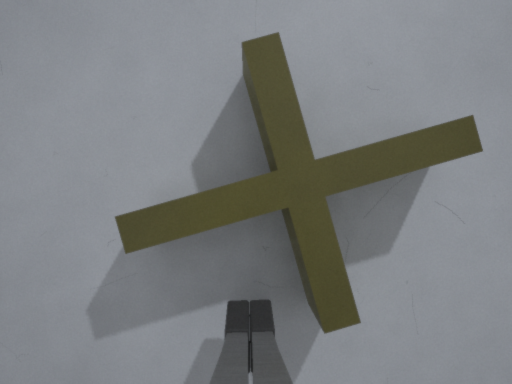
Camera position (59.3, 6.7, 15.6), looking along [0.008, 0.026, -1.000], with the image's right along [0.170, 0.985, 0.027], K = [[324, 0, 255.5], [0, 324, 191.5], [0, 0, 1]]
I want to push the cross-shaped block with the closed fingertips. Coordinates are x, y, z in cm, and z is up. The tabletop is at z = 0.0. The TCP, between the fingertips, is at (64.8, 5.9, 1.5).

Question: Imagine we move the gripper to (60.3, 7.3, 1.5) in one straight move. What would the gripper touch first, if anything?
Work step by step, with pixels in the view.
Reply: Path of the gripper's tip: (249, 319) to (264, 212)
Height above the table: 1.5 cm to 1.5 cm
After 3.7 cm, a finger hits the cross-shaped block at (241, 216).
Answer: The cross-shaped block

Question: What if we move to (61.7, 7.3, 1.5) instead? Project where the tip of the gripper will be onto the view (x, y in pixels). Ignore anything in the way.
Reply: (270, 244)

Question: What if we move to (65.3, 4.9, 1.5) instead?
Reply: (230, 334)

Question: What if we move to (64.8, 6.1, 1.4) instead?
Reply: (255, 317)

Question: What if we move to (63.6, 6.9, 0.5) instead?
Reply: (267, 282)
